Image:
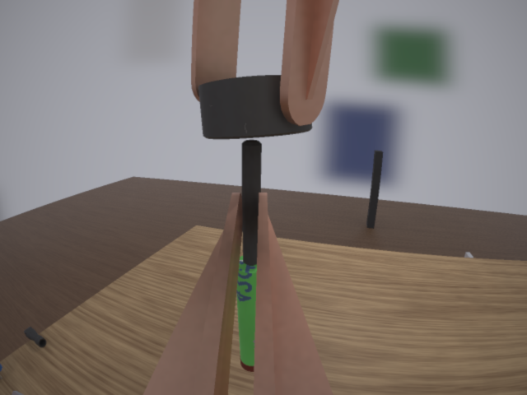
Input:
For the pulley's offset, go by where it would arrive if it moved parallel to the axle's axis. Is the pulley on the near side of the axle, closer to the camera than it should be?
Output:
Yes
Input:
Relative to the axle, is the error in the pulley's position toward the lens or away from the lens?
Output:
Toward the lens
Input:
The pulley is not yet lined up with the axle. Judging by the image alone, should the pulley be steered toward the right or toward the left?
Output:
Toward the left
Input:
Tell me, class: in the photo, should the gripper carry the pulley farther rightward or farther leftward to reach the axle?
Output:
It should carry it farther leftward.
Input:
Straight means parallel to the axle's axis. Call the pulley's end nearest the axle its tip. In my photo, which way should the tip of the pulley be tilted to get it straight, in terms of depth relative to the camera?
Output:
Away from the camera
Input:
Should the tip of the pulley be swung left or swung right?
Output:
It should be swung left.
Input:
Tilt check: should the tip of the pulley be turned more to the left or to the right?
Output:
left
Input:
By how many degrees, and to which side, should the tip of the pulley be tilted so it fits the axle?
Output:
5° to the left
